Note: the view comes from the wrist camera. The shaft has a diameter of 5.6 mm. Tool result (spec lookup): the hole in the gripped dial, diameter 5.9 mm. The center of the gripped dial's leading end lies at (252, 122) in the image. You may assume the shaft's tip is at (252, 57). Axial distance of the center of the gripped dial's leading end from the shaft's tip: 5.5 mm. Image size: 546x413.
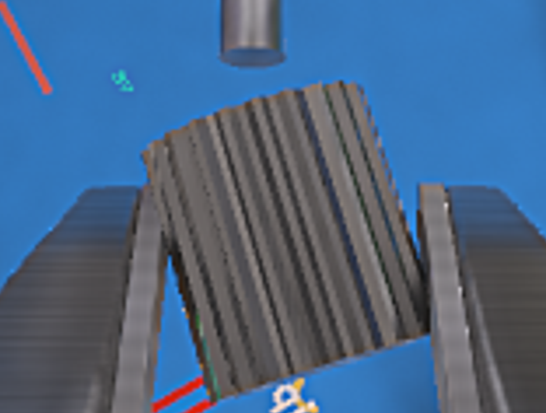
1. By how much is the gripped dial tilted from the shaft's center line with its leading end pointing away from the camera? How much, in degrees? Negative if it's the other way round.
-5.5
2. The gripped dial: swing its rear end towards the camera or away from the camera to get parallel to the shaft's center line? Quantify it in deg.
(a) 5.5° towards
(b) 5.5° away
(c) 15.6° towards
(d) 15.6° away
a
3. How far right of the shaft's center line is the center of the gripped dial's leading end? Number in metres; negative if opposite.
0.000
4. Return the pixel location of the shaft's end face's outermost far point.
(252, 68)
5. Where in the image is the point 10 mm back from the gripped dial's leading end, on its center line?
(288, 243)
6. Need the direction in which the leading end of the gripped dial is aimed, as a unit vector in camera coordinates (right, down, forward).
[-0.28, -0.89, 0.37]
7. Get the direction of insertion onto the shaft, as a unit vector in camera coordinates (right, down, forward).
[0.01, -0.89, 0.46]
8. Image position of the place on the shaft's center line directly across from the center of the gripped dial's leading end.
(252, 122)
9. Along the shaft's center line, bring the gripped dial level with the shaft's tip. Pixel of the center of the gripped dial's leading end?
(252, 57)
